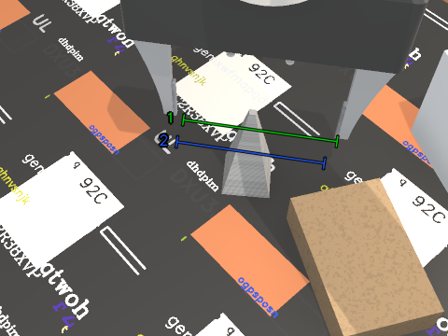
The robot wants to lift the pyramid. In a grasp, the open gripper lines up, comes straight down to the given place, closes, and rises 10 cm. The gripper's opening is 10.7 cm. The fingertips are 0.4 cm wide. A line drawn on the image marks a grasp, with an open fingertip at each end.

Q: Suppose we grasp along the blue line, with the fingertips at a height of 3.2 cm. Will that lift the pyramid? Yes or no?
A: Yes
